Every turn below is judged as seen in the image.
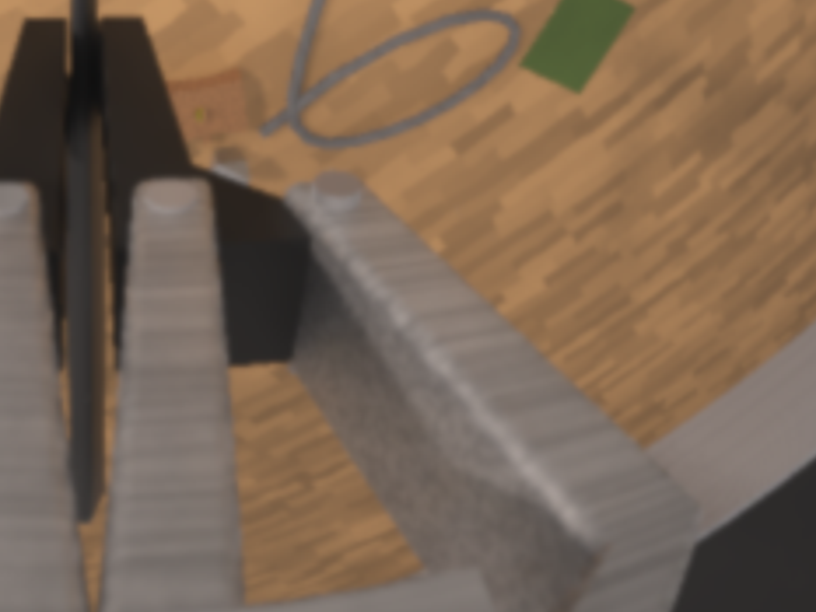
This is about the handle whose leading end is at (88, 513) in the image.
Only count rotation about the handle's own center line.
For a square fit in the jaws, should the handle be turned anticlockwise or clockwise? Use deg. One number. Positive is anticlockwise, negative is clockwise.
19
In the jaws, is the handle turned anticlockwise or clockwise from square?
Clockwise
